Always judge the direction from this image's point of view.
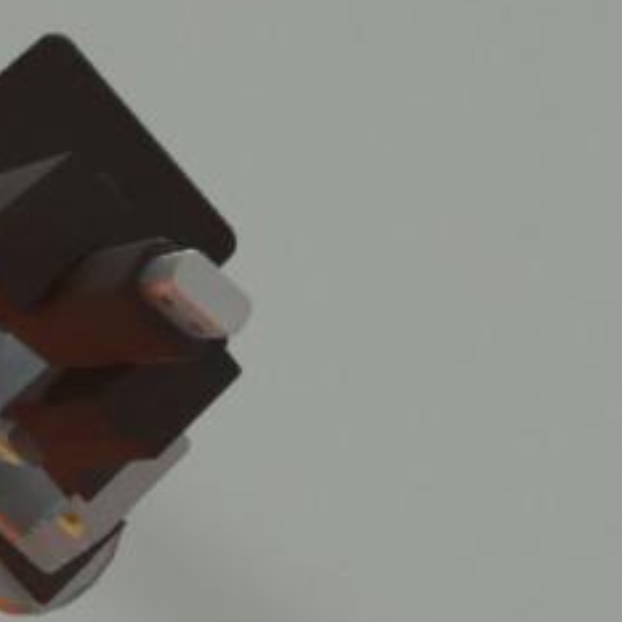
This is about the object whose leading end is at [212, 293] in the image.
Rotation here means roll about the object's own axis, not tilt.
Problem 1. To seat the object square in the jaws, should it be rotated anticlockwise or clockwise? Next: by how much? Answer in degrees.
clockwise, 13°
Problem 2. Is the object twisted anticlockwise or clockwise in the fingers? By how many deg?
anticlockwise, 13°
